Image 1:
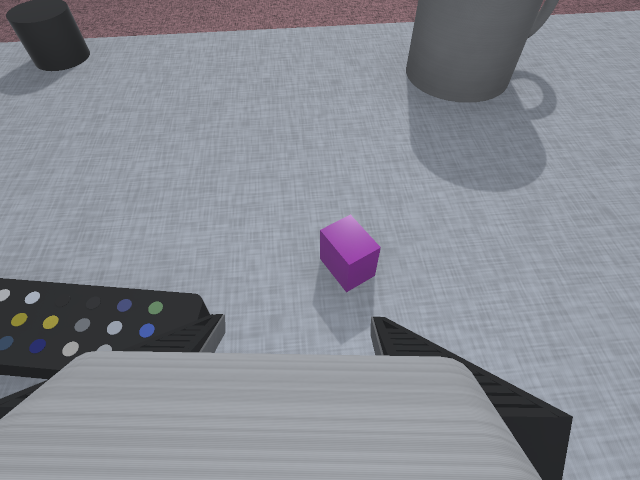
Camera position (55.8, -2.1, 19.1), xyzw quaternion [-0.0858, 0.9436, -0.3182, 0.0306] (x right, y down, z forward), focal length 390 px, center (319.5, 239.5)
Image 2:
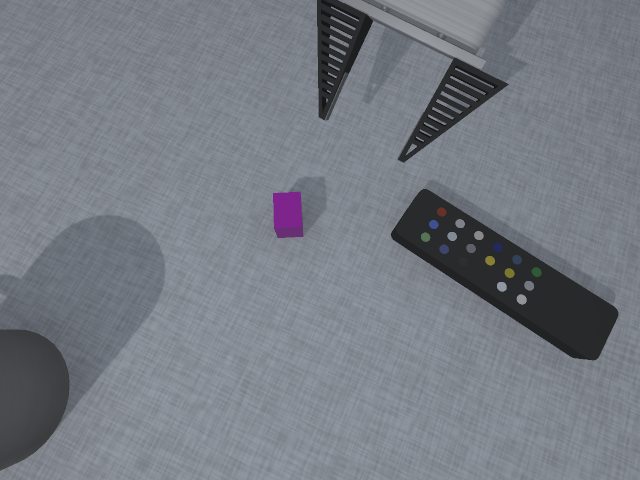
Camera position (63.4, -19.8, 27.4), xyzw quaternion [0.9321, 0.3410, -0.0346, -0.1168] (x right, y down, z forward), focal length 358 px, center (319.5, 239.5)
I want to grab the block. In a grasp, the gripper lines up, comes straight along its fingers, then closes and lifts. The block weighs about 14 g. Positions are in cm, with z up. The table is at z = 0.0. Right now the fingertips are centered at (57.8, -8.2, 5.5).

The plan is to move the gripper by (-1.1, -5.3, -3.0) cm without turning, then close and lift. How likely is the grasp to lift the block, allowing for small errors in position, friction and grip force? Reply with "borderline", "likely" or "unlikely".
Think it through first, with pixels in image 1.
Open fingertips: (290, 259) and (396, 260)
Their height above the table: 2.4 cm
Way in: clear.
The fingers overlap it by 0.6 cm from their tips.
They meet a corner or a slope.
That's too steep for friction to hold.
Answer: unlikely
